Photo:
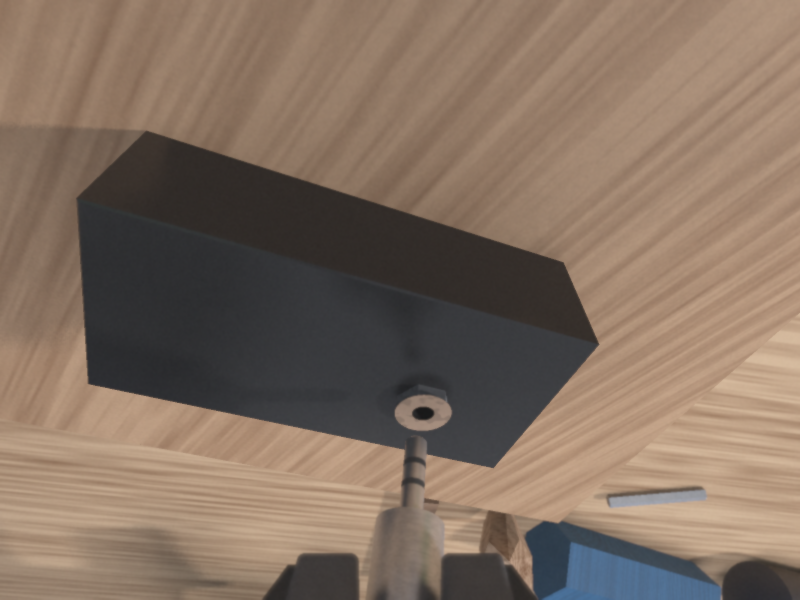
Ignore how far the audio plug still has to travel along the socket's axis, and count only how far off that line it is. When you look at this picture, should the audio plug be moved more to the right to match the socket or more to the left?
right
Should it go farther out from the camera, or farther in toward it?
Farther out from the camera, 2 mm.
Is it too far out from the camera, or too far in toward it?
Too far in toward the camera, 2 mm.
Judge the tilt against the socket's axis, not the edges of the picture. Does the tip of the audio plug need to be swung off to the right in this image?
No.
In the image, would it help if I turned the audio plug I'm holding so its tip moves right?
No
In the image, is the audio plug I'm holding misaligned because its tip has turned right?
Yes
